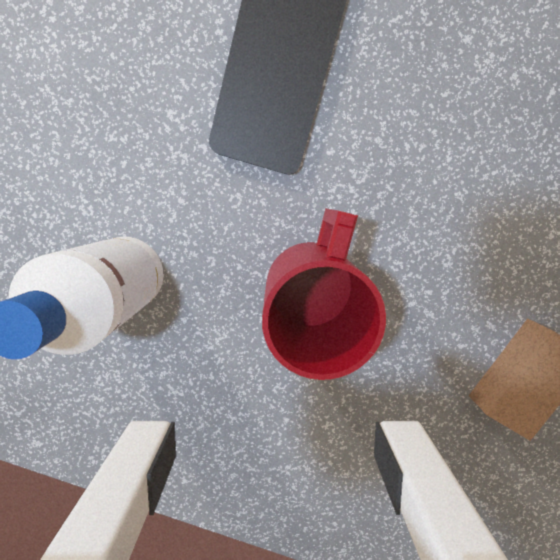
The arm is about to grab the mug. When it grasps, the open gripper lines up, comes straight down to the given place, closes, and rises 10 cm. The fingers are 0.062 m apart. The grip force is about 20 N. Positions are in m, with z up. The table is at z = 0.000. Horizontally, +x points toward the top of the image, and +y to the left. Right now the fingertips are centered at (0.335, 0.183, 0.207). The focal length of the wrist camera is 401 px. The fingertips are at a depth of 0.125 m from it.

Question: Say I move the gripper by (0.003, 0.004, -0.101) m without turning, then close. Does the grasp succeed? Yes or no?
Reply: No

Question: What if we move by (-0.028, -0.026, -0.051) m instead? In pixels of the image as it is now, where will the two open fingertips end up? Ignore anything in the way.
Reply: (265, 429) and (403, 429)
